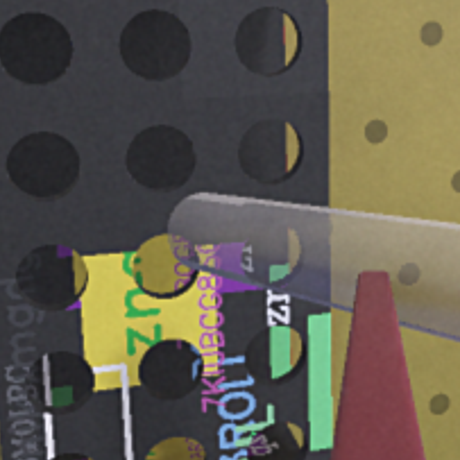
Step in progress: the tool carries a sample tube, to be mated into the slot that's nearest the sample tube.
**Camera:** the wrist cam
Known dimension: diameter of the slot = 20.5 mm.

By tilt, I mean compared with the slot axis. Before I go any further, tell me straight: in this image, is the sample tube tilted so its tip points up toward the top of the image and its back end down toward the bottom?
No
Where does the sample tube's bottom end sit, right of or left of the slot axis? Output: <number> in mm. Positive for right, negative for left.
4.4
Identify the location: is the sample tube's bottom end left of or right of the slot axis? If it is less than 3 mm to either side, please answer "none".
right
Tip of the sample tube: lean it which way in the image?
Right
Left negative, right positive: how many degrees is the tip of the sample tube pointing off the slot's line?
-16.8°
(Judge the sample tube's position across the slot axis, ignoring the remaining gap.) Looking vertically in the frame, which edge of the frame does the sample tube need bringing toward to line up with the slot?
The top edge
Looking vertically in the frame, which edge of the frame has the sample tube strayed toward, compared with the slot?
The bottom edge
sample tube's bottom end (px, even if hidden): (201, 231)
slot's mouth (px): (161, 159)
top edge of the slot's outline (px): (159, 125)
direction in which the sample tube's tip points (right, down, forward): [-0.55, -0.05, 0.83]
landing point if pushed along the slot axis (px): (177, 193)
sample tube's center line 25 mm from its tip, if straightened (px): (219, 259)
